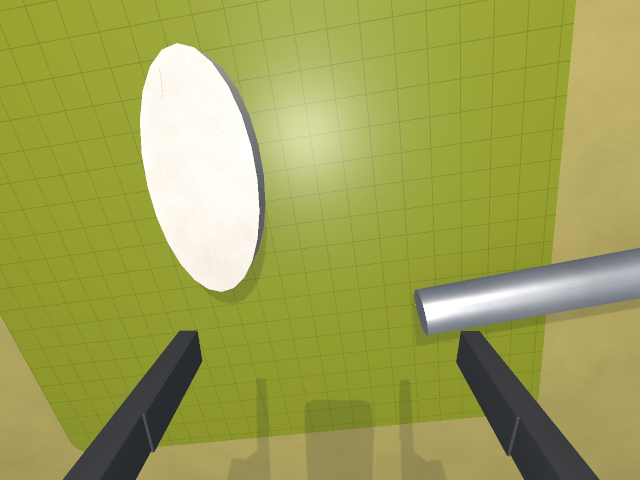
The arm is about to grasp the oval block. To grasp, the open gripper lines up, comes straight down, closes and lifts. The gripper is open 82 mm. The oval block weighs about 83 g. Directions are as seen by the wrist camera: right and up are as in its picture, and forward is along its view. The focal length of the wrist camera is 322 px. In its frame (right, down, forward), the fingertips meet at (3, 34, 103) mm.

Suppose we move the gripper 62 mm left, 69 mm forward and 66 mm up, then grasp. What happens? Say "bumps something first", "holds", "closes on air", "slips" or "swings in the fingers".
holds
